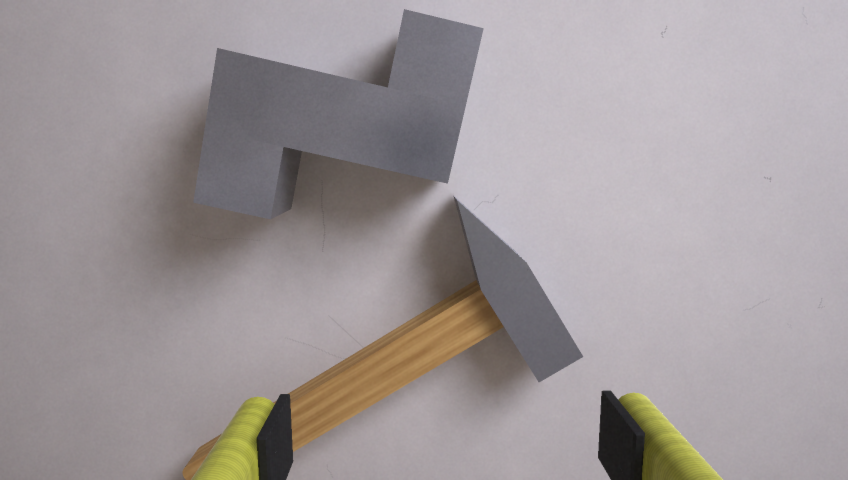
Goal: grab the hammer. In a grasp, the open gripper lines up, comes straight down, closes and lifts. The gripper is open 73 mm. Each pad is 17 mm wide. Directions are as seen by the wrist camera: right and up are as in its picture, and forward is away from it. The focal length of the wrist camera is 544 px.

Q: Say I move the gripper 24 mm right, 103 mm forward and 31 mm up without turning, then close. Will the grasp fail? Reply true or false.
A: false

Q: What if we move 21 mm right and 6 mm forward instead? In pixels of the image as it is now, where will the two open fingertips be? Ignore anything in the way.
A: (384, 419) and (676, 415)

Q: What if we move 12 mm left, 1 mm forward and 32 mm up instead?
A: (242, 291) and (547, 288)
